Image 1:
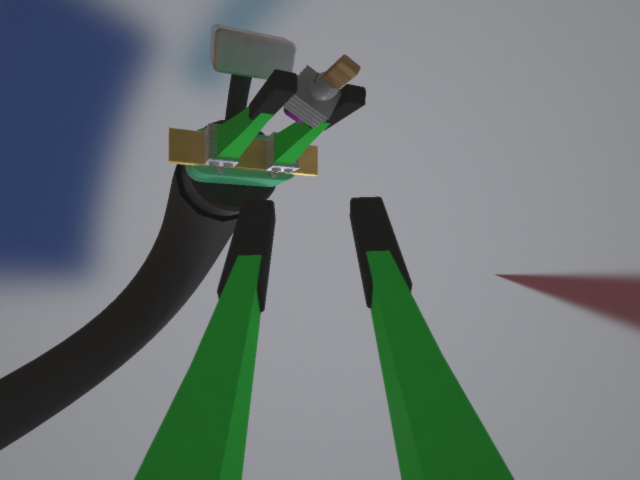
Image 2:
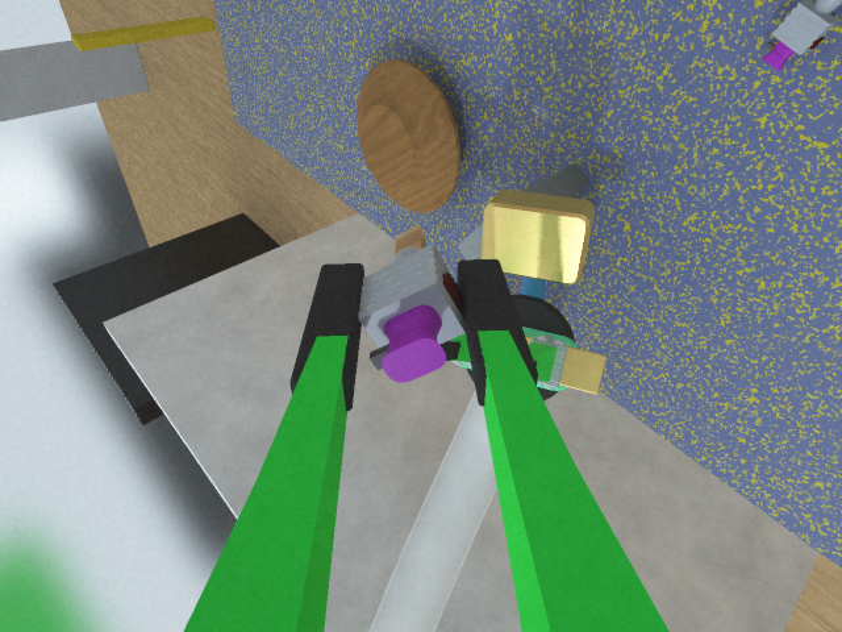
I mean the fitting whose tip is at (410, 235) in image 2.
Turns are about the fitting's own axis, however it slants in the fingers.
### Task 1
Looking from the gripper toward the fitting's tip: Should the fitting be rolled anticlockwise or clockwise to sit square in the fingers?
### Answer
Clockwise
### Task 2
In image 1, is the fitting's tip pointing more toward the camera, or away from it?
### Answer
Toward
